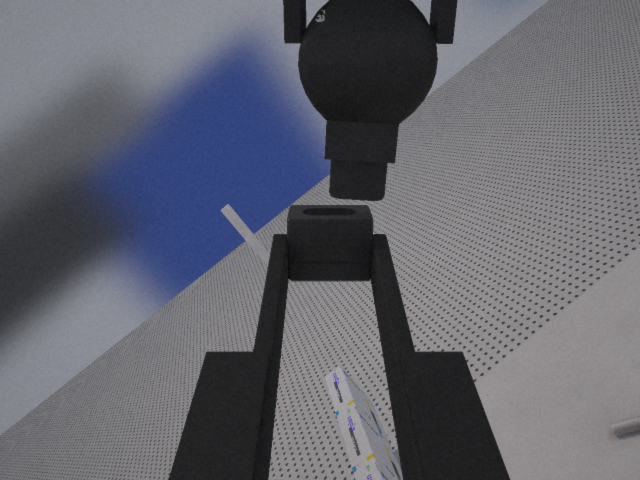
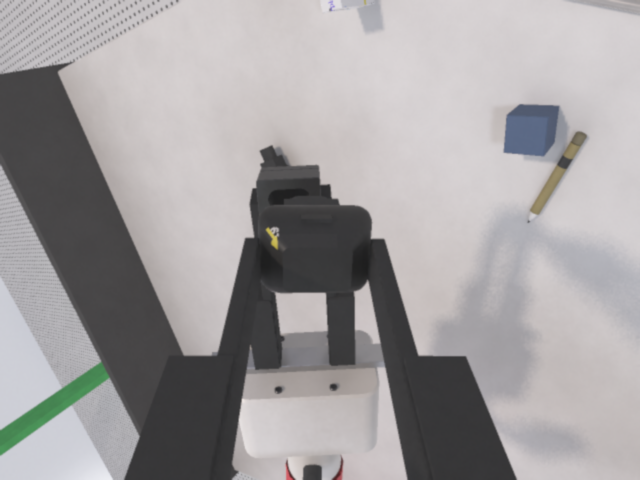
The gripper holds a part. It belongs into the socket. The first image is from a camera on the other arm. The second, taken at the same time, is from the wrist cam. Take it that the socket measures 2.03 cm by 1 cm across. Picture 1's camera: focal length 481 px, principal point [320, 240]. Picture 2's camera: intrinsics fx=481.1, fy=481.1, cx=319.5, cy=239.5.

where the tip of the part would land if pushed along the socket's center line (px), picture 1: [356, 212]
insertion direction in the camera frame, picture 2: [-0.02, -0.40, 0.92]
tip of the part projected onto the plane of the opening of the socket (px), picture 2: [309, 201]
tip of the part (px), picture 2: [309, 205]
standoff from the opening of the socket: 6.0 mm
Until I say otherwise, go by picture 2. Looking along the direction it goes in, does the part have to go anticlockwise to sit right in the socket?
Yes
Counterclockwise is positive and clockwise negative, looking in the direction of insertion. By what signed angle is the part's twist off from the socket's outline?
-4°
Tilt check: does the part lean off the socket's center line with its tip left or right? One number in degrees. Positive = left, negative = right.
3
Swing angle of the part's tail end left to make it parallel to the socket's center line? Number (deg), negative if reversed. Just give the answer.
3
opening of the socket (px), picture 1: [329, 211]
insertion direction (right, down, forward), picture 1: [0.00, 0.95, 0.33]
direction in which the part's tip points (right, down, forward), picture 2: [-0.06, -0.42, 0.90]
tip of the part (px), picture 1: [356, 196]
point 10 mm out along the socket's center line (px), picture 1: [329, 184]
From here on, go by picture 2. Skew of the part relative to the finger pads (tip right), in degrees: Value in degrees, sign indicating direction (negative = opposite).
-2
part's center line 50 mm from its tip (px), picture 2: [315, 253]
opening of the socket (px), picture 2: [289, 199]
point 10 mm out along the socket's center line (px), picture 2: [288, 206]
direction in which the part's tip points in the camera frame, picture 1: [-0.04, 0.94, 0.35]
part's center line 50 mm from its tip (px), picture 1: [367, 46]
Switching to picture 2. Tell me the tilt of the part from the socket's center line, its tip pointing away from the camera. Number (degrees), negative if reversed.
-1
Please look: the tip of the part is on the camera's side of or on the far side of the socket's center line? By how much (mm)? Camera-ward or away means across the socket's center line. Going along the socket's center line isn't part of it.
far side, 0.3 mm
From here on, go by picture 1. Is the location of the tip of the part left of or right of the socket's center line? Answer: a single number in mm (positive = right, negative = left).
9.6
